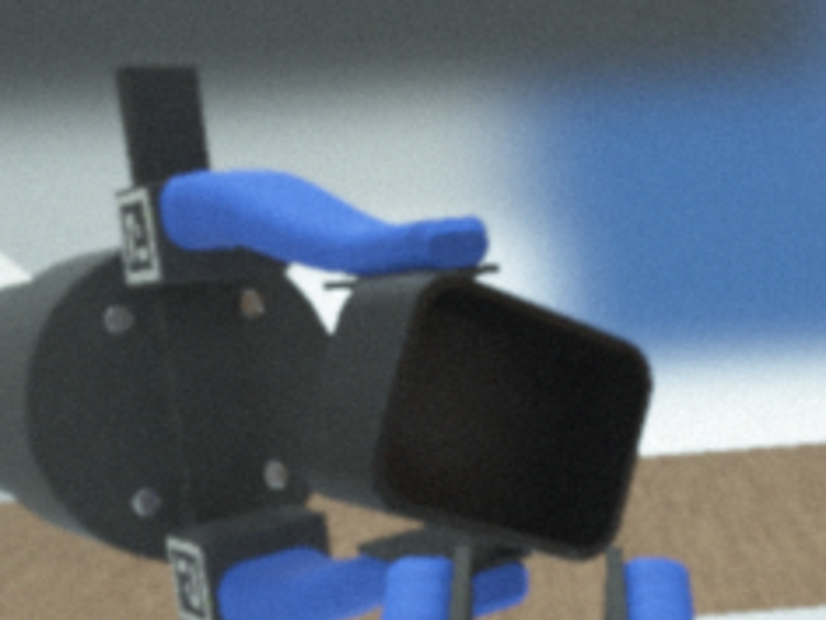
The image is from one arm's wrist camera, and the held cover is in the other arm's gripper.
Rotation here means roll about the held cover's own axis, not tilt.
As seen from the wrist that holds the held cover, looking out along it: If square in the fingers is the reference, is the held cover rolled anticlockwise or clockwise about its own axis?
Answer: anticlockwise
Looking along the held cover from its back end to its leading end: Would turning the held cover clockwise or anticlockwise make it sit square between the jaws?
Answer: clockwise
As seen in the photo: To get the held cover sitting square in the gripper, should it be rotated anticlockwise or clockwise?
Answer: anticlockwise
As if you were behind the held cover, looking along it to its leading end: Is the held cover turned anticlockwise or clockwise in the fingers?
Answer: anticlockwise
